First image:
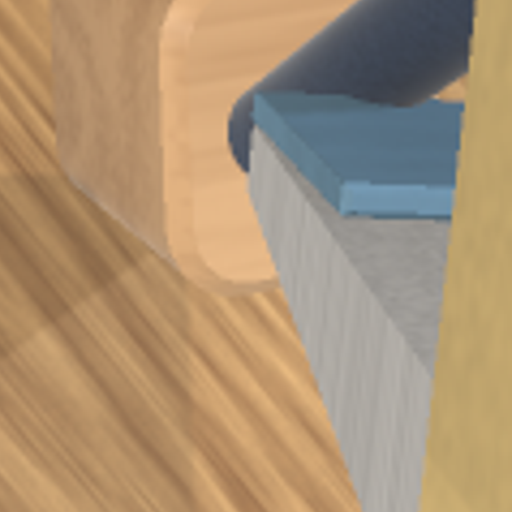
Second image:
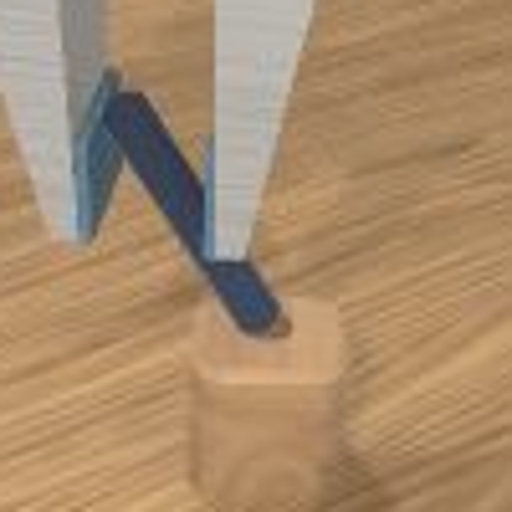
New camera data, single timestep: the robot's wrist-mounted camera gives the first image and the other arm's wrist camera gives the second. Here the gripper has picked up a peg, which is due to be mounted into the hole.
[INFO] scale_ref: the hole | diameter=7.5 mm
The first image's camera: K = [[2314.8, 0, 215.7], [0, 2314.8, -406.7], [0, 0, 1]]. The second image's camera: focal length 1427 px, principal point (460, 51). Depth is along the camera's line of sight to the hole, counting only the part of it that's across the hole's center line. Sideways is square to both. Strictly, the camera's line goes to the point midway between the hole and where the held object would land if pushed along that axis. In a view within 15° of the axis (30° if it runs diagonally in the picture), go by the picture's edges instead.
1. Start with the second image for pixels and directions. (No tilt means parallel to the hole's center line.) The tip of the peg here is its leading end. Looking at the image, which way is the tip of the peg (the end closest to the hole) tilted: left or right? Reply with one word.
right

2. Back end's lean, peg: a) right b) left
b

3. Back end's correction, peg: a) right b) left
a

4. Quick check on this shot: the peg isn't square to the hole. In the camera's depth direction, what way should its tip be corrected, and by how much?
Toward the camera, 2°

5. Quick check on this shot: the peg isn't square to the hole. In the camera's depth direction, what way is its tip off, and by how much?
Away from the camera, 2°

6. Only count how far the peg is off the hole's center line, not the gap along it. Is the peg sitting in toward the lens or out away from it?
in

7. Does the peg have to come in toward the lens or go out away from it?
out

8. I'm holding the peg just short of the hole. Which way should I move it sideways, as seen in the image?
Right.
